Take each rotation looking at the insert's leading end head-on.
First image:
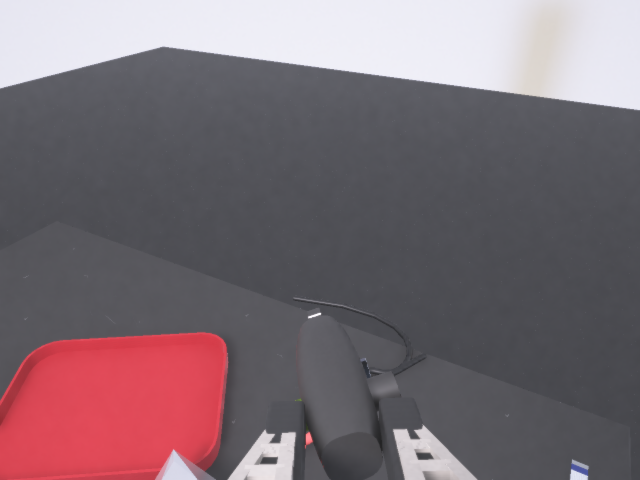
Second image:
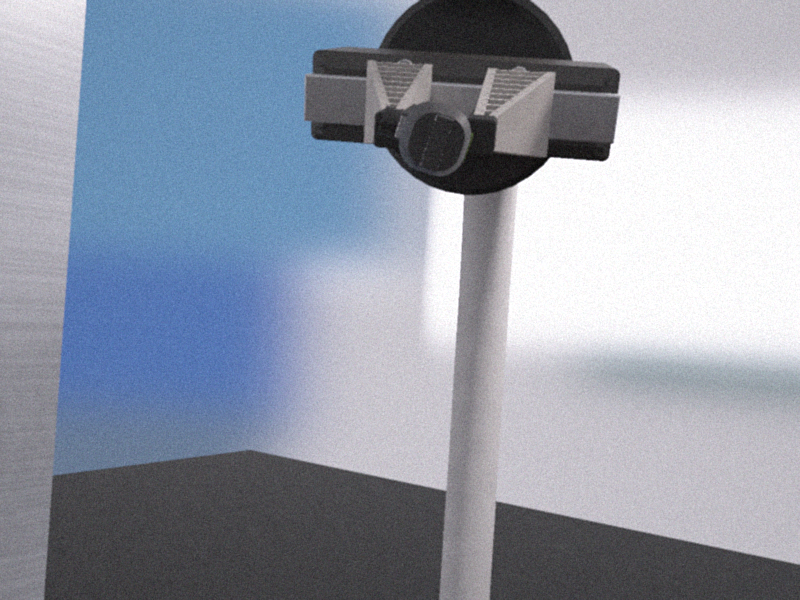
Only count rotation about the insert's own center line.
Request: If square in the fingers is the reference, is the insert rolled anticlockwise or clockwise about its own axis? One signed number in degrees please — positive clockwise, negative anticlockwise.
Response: +14
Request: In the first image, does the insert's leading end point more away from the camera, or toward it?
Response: Away
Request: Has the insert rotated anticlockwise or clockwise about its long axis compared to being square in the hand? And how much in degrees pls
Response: 14 degrees clockwise
